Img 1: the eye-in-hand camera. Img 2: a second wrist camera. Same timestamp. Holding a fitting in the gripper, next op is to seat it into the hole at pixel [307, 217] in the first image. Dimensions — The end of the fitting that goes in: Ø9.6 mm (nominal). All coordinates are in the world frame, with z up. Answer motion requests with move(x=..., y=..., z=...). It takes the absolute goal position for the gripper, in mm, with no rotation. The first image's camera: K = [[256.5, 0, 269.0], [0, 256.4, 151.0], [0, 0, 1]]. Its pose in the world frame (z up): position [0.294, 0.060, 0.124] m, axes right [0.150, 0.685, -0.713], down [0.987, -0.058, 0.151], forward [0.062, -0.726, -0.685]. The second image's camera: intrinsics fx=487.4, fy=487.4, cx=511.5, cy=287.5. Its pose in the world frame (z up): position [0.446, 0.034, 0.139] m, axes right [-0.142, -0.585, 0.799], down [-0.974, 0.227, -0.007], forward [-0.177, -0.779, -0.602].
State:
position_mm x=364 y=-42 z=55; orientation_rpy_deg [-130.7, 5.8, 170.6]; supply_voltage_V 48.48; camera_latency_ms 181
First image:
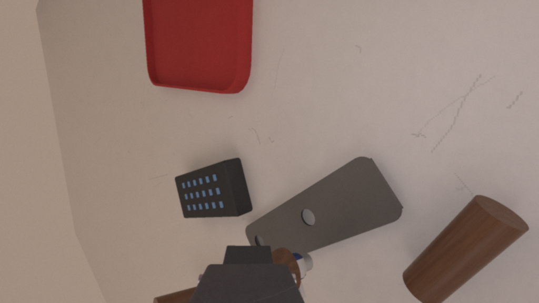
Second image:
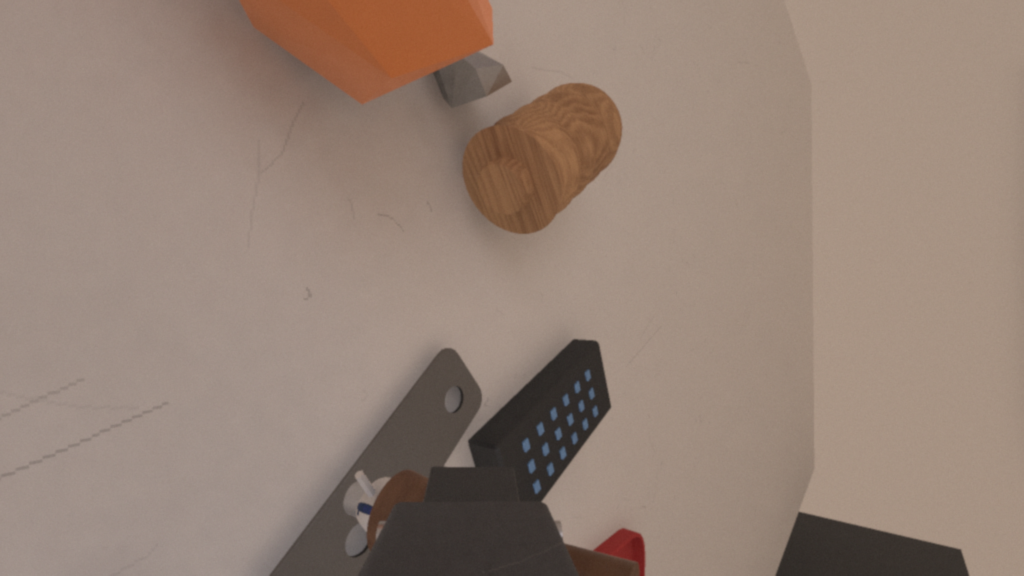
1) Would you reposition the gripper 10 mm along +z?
move(x=364, y=-42, z=65)
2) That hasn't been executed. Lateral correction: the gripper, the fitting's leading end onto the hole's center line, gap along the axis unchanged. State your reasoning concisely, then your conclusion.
Now at x=364 y=-42 z=55
Move by x=-21 y=-5 z=0
x: 364 - 21 = 343
y: -42 - 5 = -47
z: 55 + 0 = 55
=> move(x=343, y=-47, z=55)
